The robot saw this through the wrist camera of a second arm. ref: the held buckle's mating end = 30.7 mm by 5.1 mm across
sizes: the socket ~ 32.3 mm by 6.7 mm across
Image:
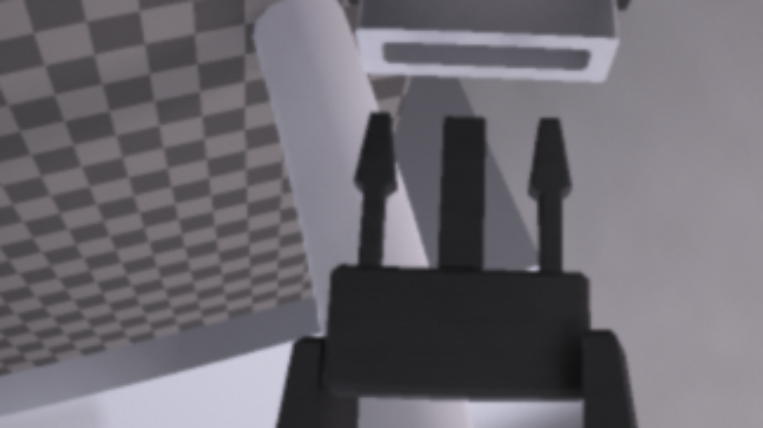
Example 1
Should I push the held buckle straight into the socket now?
No. Shift the held buckle 2.9 mm to the right and 1.1 mm away from the viewer. Then guide it straight in.
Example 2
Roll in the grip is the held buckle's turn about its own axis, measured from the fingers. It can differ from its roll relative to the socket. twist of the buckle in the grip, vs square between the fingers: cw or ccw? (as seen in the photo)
cw
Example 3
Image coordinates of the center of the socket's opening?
(486, 56)
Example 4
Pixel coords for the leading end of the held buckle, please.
(464, 122)
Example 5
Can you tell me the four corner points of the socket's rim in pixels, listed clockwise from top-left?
(380, 41), (593, 49), (586, 70), (383, 63)
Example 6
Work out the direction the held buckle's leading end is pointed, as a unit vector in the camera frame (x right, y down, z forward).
[0.01, -0.90, 0.43]
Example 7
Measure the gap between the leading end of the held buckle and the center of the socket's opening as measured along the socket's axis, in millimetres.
11.9 mm
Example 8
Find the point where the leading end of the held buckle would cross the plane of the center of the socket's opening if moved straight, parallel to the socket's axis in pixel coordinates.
(467, 52)
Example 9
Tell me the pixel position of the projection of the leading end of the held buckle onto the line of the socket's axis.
(484, 126)
